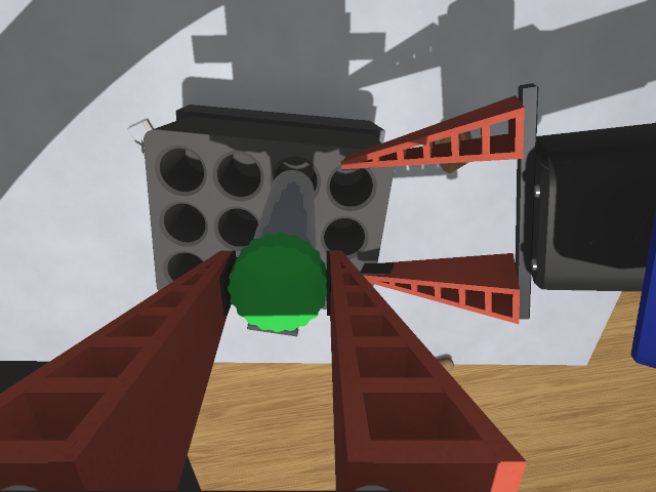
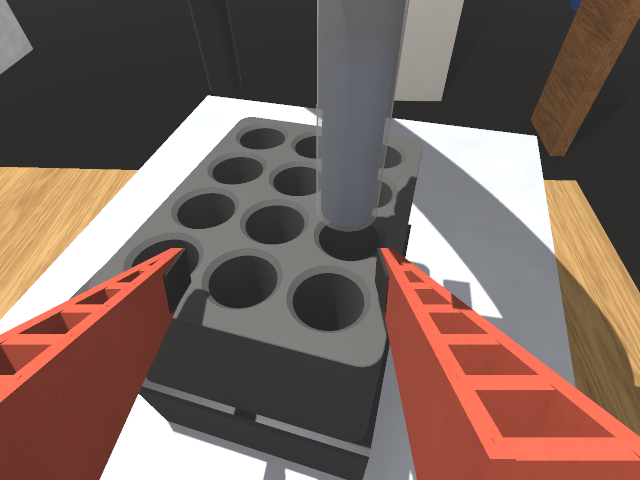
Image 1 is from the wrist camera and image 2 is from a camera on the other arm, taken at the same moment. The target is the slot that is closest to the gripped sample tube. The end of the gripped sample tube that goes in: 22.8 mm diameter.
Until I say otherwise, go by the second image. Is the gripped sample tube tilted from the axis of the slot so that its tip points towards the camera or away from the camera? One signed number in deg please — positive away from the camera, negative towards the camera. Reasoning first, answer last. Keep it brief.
If it were straight, the gripped sample tube would be seen about 50° from end-on
It's seen about 49° from end-on
Its rear end leans 50 - 49 = 1° towards the camera, so its tip points away from the camera
So: 1
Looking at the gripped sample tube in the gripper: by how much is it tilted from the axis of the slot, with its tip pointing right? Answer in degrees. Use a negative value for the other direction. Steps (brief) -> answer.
Tip at (346, 212)
50 mm back along its center line: (356, 81)
If it were straight, that would be at (354, 79)
The difference has a component of 2.4 px right
At about 3.48 px/mm, that's 2.4 / 3.48 = 0.7 mm
Its rear end leans asin(0.7 / 50) = 1° that way, so its tip points left
So: -1
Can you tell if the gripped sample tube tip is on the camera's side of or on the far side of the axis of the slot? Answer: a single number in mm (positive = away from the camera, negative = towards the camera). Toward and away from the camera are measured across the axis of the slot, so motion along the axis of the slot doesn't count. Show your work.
The second image: tip at (346, 212), slot at (349, 234)
The first image: tip at (292, 190), slot at (295, 182)
Let g be the gap along the axis, d the offset away from the second image's camera, and s the offset to the right in the second image
s ≈ -1.9 mm
In the second image it looks 8.5 mm out along the axis: 0.73 g + 0.68 d + 0.01 s = 8.5
In the first image it looks -0.4 mm across the axis (right is positive): -0.95 d - 0.32 s = -0.4
Solving: g = 10.7 mm, d = 1.1 mm
So: 1.1
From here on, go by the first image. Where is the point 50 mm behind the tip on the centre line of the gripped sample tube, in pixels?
(287, 223)
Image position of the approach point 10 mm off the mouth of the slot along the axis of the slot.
(294, 187)
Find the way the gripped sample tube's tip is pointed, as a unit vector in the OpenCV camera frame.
[-0.02, -0.40, 0.92]
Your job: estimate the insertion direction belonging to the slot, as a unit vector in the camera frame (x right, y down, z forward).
[0.00, -0.41, 0.91]
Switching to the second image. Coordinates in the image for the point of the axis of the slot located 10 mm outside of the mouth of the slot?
(351, 215)
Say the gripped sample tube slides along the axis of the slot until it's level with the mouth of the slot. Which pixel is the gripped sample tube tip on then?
(345, 232)
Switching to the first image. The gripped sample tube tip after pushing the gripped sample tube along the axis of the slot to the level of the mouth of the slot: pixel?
(293, 185)
